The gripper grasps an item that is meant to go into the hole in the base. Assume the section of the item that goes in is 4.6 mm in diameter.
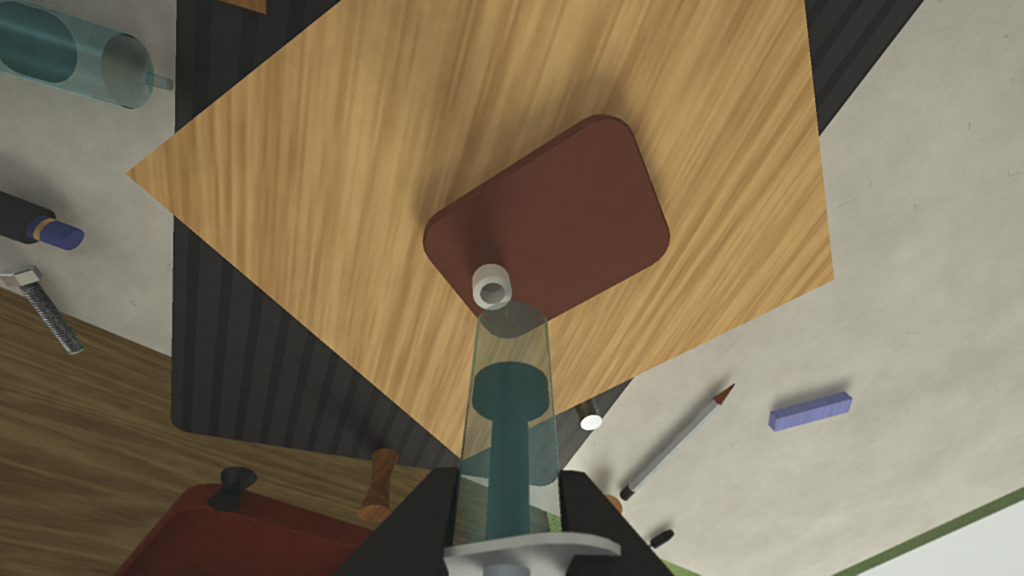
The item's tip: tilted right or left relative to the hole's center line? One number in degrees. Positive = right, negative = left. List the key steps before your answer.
Tip at (512, 303)
50 mm back along its center line: (509, 447)
If it were straight, that would be at (539, 424)
The difference has a component of 33.8 px left
At about 4.34 px/mm, that's 33.8 / 4.34 = 7.8 mm
Its tail end leans asin(7.8 / 50) = 9° that way, so its tip points right
Final answer: 9
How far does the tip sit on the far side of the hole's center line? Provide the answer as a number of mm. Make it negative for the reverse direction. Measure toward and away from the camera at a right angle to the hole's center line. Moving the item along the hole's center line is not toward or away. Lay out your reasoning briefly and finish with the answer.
Tip at (512, 303), hole at (492, 293)
Gap along the axis ≈ 1.6 mm
Pushed straight in, it lands at (512, 300)
Its miss has a component of 10.2 px to the far side
Scale that way ≈ 2.49 px/mm
Offset = 10.2 / 2.49 = 4.1 mm
Final answer: 4.1
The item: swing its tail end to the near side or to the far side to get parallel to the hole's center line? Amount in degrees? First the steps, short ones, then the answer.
If it were straight, the item would be seen about 34° from end-on
It's seen about 43° from end-on
Its tail end leans 43 - 34 = 9° to the far side, so its tip points to the near side
Final answer: Near side, 9°
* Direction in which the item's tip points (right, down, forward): [0.02, -0.66, 0.75]
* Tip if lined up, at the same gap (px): (493, 296)
